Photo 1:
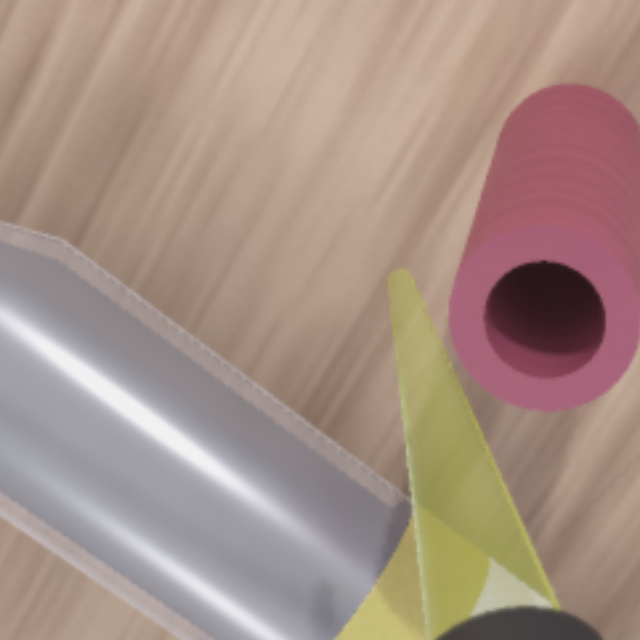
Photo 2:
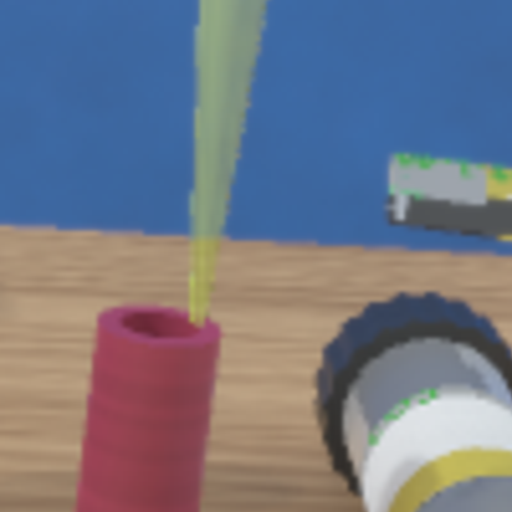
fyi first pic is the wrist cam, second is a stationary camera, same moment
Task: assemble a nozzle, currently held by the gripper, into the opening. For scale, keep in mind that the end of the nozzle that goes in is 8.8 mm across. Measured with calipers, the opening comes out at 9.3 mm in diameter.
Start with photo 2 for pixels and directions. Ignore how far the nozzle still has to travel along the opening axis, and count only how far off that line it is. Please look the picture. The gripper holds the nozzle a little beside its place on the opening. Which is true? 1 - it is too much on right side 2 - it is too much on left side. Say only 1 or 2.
1
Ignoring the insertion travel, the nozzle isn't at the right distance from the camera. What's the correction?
Move it farther from the camera.
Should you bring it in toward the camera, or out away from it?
Out away from it
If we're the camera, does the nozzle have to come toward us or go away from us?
away from us
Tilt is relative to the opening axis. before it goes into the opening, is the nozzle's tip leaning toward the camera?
yes
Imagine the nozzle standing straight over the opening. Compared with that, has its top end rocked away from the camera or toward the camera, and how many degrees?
Away from the camera, 20 degrees.
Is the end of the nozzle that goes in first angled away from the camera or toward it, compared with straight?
toward
